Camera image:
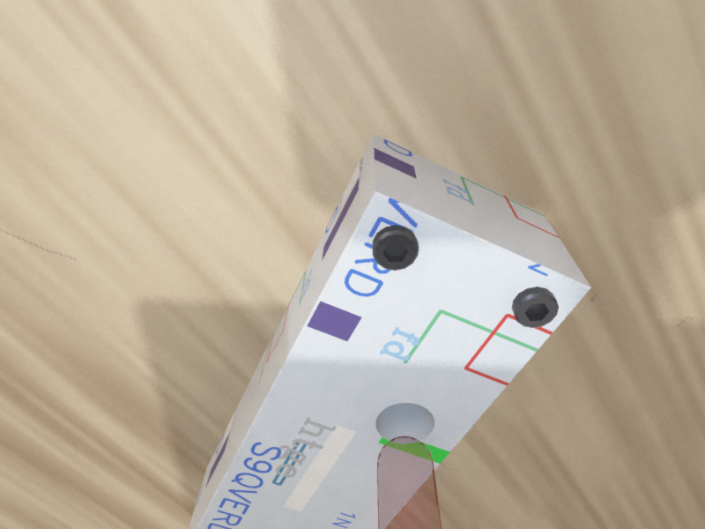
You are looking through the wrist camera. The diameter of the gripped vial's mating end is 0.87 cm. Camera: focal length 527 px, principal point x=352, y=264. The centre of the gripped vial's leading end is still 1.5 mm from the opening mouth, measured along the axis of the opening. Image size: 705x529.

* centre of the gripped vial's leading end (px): x=403, y=443
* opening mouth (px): x=405, y=423
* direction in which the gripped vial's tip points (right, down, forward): [0.02, -0.52, 0.85]
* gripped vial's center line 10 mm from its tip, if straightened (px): x=407, y=499
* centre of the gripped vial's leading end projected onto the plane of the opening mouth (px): x=402, y=435
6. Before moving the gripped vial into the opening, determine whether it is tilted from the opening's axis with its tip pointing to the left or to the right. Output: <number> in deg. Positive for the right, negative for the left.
0
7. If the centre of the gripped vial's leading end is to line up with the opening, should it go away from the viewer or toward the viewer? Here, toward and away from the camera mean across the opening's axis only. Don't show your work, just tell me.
toward
